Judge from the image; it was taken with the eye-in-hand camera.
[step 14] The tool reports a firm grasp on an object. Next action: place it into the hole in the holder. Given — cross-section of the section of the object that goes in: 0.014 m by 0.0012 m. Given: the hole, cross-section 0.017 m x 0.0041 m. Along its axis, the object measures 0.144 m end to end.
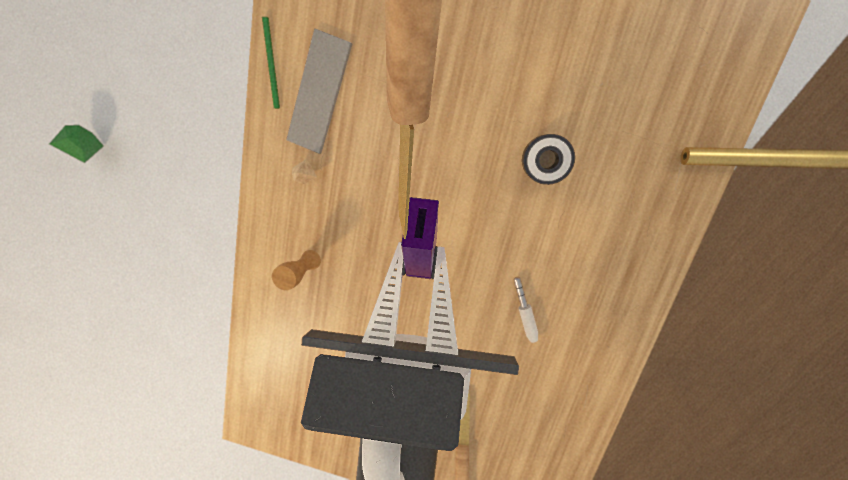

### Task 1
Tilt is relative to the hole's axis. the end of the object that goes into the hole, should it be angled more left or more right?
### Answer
right

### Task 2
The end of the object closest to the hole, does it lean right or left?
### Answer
It leans left.

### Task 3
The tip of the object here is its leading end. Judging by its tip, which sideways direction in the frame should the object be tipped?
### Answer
Right

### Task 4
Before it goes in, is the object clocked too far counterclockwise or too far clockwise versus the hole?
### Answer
counterclockwise

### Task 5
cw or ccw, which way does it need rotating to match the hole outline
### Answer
cw

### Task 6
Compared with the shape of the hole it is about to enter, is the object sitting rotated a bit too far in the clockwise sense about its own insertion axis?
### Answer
No

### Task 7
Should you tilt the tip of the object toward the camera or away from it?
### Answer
away

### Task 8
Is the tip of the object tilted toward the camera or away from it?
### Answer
toward

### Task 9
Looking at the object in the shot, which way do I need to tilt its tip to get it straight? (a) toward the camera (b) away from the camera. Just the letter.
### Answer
b

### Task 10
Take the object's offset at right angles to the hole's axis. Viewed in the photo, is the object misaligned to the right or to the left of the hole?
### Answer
Left

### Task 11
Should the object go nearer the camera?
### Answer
No

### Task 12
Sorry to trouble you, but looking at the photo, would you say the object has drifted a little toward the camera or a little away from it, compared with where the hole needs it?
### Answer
toward

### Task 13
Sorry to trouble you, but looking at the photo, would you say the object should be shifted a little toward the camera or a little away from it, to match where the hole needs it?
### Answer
away
